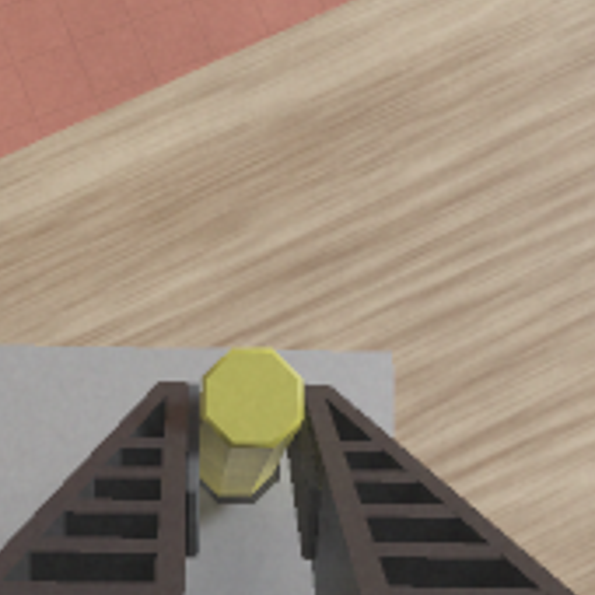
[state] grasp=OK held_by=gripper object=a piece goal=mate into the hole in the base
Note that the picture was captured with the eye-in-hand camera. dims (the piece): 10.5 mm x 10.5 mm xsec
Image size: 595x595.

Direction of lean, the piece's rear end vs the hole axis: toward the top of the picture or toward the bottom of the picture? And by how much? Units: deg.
0°
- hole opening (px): (236, 460)
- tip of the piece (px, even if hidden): (234, 457)
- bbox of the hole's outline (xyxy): [192, 417, 280, 504]
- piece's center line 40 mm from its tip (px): (250, 404)
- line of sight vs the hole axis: 9°
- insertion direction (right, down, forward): [-0.02, 0.21, 0.98]
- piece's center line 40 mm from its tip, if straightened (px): (249, 402)
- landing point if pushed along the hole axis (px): (233, 458)
